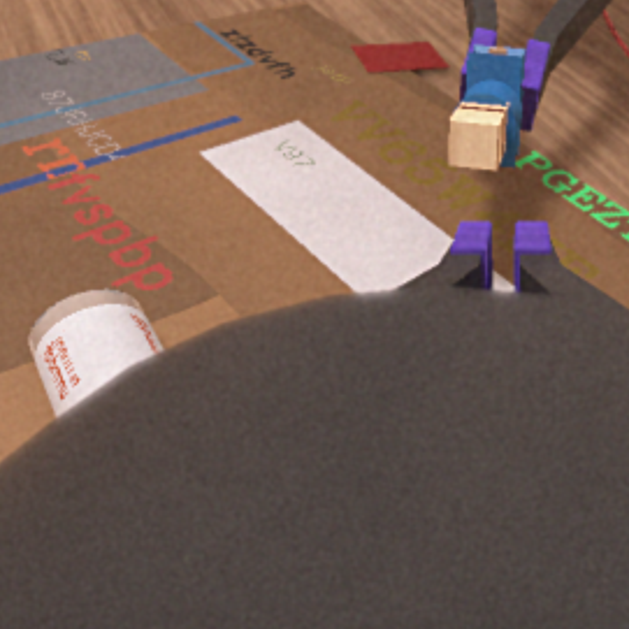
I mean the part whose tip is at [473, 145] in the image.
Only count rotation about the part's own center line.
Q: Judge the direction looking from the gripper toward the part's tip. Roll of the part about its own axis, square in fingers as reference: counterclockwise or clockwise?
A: Clockwise
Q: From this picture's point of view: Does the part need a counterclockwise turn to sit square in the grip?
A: No
